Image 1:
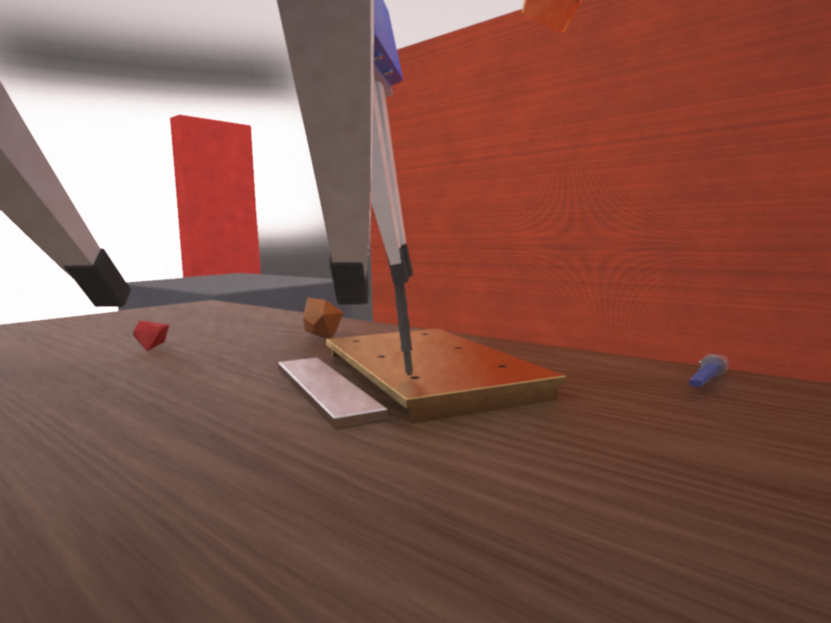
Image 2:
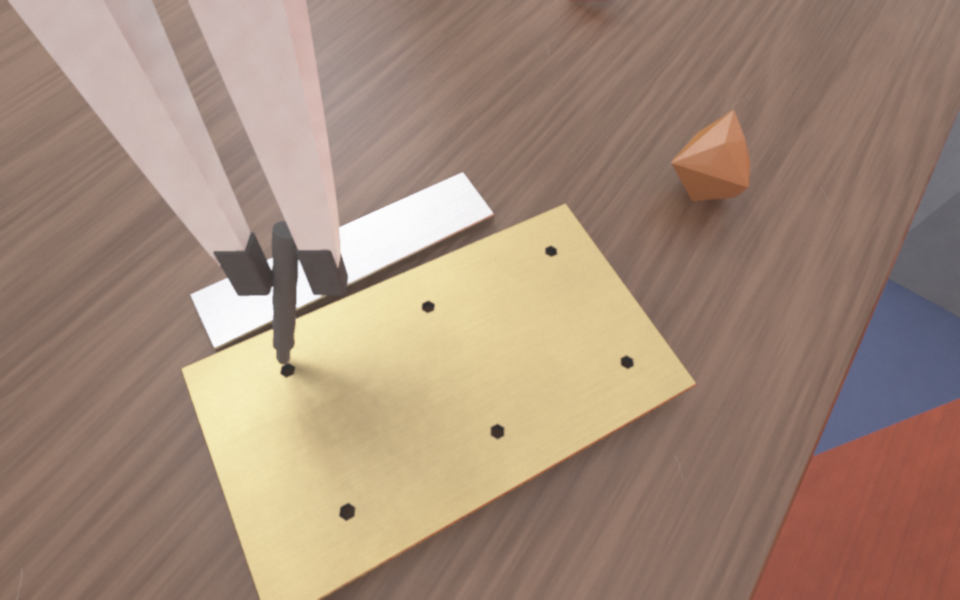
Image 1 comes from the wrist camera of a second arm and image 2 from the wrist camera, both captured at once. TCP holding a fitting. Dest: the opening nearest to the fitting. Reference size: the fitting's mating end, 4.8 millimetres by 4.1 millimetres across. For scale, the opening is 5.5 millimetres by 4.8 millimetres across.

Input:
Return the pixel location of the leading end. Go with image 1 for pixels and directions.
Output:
[409, 375]
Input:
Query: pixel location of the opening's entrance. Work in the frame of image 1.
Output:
[414, 377]
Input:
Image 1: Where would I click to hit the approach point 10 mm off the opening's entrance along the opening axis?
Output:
[414, 359]
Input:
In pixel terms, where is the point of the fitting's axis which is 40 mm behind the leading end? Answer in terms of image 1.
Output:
[401, 302]
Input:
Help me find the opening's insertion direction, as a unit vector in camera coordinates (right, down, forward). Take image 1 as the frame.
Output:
[0.02, 0.99, 0.15]
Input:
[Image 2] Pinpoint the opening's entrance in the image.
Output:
[287, 370]
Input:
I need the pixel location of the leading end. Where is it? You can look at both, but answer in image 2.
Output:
[283, 361]
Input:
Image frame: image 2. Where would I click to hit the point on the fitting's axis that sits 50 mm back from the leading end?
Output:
[285, 283]
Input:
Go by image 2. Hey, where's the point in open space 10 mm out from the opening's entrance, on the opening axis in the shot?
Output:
[280, 360]
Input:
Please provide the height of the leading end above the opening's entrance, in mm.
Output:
2 mm
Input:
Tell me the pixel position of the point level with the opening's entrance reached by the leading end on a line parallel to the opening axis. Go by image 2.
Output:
[284, 363]
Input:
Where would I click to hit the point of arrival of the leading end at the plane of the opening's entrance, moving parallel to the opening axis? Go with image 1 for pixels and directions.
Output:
[409, 378]
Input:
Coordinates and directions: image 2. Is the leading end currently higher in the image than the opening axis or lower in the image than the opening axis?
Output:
higher
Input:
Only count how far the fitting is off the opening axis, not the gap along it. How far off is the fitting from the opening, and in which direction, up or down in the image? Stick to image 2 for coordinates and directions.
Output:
3 mm up
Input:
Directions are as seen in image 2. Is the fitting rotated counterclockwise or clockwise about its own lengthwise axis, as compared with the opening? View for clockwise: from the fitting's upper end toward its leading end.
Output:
clockwise
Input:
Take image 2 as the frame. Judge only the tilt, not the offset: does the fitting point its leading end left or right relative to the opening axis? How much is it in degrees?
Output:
left, 13°
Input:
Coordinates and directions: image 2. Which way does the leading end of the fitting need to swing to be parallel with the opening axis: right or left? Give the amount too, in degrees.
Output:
right, 13°
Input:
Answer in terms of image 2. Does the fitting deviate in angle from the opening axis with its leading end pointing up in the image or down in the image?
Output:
down
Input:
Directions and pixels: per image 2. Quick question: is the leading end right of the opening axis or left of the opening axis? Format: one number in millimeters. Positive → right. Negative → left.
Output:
-2
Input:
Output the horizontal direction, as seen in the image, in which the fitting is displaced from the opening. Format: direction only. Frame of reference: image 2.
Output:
left
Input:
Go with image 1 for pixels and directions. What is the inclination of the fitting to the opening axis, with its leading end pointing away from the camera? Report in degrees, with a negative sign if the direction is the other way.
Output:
-14
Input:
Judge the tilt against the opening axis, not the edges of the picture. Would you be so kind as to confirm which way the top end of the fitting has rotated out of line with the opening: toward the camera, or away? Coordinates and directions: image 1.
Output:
Away
